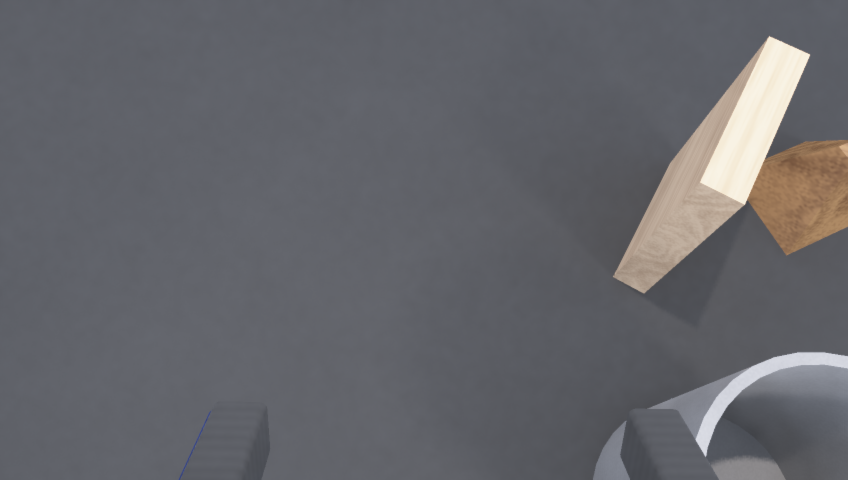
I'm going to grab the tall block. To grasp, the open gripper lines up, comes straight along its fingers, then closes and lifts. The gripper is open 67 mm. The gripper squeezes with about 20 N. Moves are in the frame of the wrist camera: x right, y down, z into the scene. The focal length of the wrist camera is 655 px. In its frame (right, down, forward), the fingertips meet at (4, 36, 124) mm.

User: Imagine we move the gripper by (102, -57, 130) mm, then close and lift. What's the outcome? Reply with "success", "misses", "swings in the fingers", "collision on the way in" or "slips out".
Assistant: success

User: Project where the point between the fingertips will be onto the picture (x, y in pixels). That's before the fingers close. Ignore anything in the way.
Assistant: (698, 186)
